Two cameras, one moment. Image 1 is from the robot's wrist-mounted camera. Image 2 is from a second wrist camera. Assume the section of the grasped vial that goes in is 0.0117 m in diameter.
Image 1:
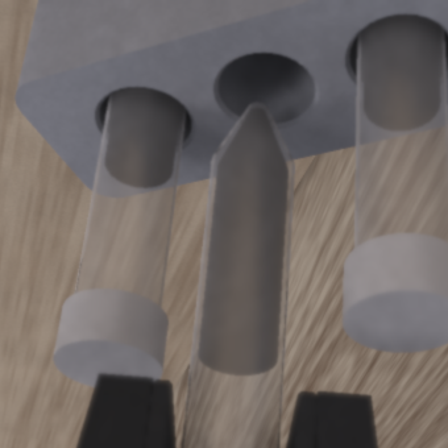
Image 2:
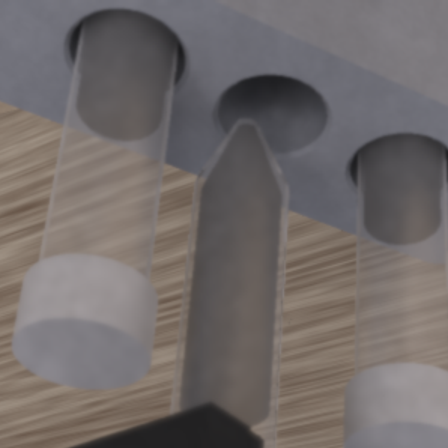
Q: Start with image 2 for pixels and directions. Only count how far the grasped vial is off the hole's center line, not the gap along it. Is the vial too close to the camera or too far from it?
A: Too far

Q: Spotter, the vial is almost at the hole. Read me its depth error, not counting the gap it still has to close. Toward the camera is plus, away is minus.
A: -1.3 mm

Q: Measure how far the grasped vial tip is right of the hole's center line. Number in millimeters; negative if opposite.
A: -3.1

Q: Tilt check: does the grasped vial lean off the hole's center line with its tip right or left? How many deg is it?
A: 0°

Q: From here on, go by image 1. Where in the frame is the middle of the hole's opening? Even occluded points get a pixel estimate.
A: (266, 93)

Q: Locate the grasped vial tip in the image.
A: (257, 109)

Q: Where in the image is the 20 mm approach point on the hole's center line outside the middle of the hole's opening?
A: (257, 207)

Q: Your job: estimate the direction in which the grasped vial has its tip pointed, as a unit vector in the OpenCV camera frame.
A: [0.06, -0.89, 0.45]

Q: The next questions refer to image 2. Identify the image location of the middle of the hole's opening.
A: (272, 119)

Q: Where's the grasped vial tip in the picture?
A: (247, 126)

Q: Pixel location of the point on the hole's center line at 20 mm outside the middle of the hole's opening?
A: (263, 248)

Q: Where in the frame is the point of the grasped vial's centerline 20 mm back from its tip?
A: (236, 254)

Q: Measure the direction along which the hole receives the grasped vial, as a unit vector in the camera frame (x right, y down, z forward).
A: [0.06, -0.89, 0.45]

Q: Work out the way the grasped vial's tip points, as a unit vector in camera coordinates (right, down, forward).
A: [0.06, -0.89, 0.45]

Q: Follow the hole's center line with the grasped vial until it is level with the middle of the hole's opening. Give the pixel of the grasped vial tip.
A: (247, 125)

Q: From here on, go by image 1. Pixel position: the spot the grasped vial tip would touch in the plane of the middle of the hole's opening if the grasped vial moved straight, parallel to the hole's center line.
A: (258, 108)

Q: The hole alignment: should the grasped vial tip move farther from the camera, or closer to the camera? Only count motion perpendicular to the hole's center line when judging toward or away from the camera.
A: closer
